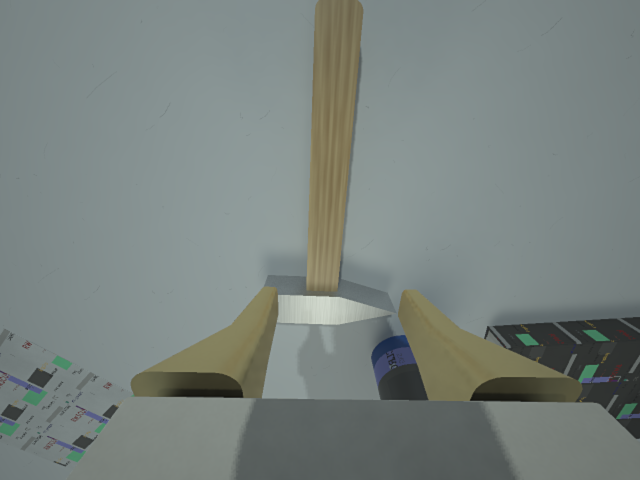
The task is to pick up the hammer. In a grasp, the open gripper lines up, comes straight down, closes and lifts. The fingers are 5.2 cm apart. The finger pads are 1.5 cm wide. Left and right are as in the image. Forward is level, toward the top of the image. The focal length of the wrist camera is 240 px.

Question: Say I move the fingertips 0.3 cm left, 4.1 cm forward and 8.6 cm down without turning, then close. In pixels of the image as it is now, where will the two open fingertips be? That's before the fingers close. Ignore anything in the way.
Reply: (289, 172) and (364, 174)

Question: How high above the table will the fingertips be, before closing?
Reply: 1.3 cm

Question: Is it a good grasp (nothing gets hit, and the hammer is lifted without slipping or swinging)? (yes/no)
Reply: no
